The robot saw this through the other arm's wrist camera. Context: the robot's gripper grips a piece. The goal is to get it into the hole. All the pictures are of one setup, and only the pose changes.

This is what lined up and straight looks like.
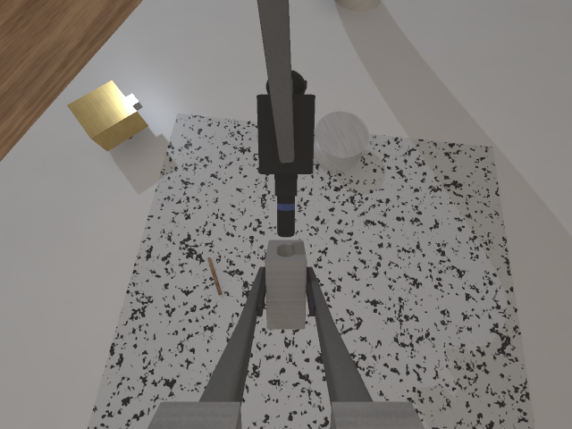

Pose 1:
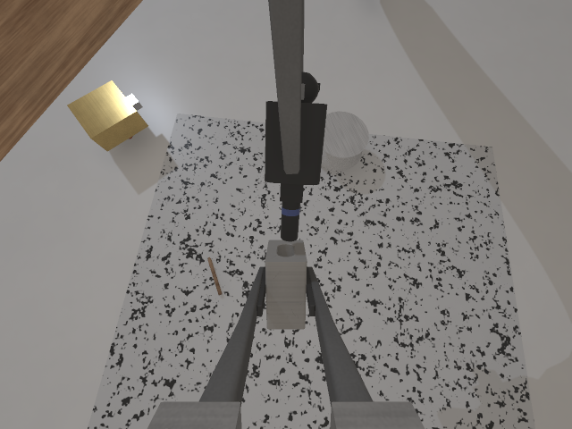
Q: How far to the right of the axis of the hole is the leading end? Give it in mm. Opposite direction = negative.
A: 2

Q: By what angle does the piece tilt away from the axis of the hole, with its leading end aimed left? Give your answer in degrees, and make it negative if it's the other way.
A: 3

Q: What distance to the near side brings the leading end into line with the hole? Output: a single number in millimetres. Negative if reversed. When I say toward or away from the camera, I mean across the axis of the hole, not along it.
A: 0

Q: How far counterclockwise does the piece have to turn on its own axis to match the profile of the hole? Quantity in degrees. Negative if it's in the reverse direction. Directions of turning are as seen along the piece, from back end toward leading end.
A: 3

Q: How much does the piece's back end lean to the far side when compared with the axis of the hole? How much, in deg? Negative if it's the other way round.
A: -5

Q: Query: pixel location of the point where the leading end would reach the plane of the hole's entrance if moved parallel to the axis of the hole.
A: (289, 249)

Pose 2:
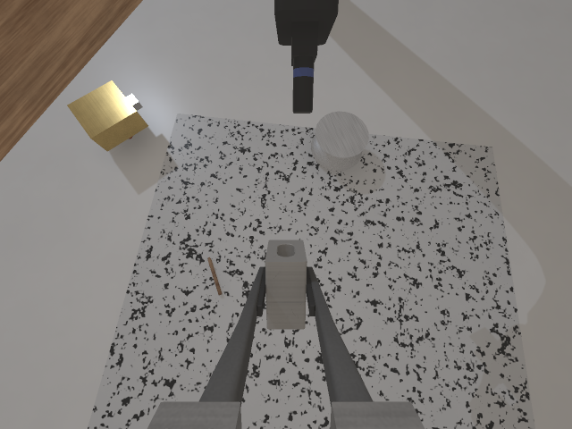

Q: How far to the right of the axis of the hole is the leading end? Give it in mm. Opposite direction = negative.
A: 7

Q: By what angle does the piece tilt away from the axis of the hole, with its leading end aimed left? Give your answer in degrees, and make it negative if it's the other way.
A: 0

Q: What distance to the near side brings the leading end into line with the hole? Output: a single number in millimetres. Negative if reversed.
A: 2

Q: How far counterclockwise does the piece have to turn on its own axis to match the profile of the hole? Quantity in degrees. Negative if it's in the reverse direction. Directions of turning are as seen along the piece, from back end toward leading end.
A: 1

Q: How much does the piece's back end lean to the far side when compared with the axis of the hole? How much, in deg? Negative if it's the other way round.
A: -4

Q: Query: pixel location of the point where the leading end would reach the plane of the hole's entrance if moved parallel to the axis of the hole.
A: (300, 247)

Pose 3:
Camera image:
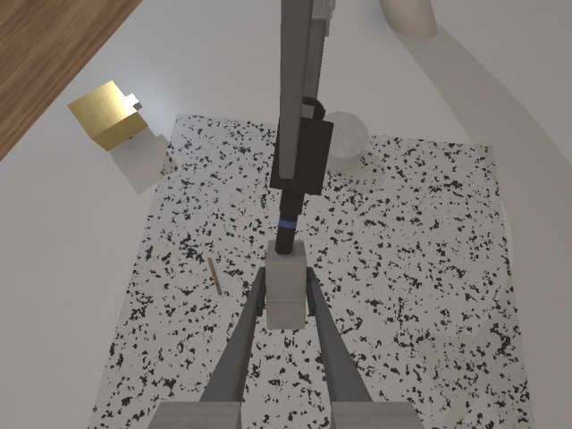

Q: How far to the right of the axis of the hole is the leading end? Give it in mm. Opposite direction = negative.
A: -1

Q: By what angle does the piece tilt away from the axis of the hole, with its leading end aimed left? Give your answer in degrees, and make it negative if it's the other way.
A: 9

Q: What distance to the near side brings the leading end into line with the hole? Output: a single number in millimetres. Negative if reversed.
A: -2

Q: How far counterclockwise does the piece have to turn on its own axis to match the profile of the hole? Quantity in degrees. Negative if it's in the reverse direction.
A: -1

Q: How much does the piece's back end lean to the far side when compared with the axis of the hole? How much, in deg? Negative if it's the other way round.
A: 6

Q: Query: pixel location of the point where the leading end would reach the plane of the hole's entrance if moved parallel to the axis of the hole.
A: (283, 251)

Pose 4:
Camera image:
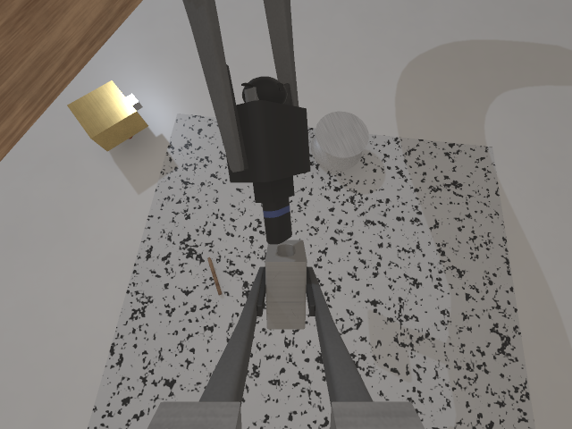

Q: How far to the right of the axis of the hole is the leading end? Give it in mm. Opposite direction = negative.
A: -3

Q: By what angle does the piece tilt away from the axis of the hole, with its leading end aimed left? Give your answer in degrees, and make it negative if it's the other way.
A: -5

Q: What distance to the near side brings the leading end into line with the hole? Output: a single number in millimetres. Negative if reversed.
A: -3

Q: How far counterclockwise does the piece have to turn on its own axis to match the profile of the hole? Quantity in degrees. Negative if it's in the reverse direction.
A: 33

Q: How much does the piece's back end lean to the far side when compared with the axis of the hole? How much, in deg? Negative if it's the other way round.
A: 1

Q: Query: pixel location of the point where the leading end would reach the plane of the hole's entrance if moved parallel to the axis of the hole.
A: (279, 252)

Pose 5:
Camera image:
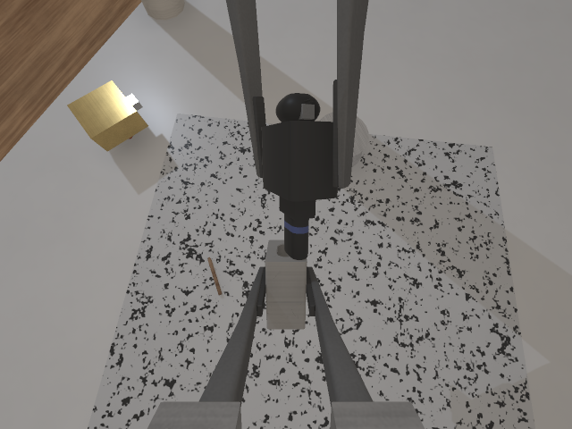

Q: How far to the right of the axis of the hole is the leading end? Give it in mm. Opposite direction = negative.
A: 5

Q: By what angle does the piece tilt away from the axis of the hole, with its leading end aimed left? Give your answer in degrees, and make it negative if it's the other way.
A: 0

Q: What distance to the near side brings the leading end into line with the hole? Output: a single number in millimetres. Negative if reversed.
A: -4

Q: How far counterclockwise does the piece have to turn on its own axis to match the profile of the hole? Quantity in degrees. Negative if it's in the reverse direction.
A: -23

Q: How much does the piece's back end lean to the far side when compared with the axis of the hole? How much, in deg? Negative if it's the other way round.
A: 0

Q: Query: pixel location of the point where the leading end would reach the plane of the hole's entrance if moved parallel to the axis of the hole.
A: (295, 253)

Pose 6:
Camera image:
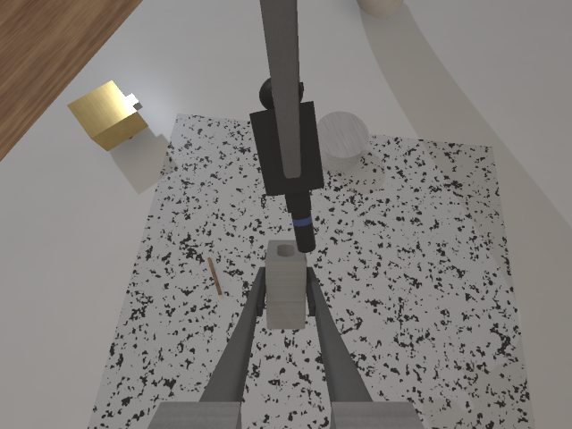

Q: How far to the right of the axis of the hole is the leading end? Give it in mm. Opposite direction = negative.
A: 10

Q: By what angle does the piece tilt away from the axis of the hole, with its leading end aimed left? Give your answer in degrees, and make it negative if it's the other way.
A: -10

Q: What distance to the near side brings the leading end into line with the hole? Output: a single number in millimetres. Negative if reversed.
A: -7

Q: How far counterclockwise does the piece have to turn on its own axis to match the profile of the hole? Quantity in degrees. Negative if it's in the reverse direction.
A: 4

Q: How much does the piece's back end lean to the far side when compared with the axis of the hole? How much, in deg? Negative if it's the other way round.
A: -4

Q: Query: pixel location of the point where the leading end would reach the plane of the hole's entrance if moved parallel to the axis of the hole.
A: (306, 256)

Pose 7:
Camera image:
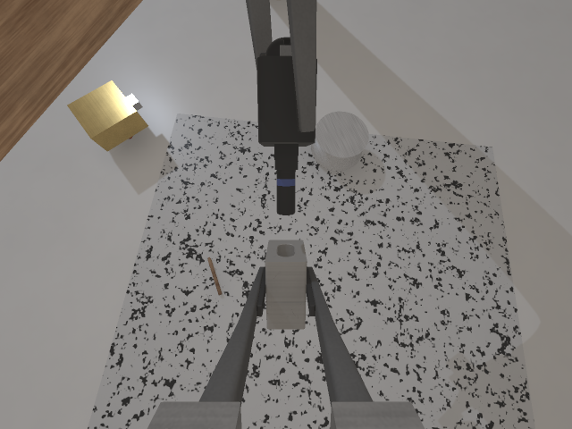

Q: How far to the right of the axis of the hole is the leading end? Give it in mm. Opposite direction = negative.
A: 0

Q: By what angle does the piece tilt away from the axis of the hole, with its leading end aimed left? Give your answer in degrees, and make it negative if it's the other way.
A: 0

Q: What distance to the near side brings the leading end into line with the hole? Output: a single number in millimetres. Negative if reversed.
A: -3

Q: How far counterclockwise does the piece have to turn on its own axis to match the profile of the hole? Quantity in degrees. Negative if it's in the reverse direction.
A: -2

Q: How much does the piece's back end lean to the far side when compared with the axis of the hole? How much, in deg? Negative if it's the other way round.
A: 3

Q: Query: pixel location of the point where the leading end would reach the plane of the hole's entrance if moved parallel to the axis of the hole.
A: (285, 251)
